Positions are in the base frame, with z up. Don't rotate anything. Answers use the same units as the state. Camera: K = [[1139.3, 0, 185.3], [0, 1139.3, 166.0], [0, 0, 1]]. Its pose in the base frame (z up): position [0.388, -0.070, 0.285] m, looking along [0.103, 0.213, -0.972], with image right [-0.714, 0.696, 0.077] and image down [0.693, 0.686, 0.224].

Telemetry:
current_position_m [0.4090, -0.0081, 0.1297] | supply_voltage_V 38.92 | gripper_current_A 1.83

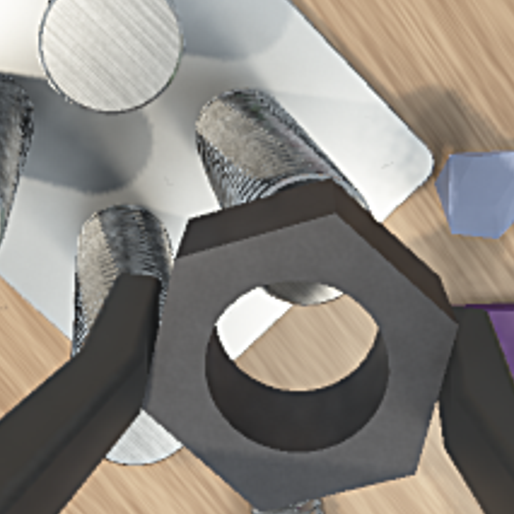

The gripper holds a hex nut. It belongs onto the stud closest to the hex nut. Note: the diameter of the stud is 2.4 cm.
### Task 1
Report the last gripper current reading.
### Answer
1.83 A
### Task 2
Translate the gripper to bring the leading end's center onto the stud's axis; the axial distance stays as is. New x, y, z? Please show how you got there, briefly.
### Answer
Now at [0.4090, -0.0081, 0.1297]
Move by [-0.0080, -0.0005, 0.0000]
x: 0.4090 - 0.0080 = 0.4010
y: -0.0081 - 0.0005 = -0.0086
z: 0.1297 + 0.0000 = 0.1297
=> [0.4010, -0.0086, 0.1297]
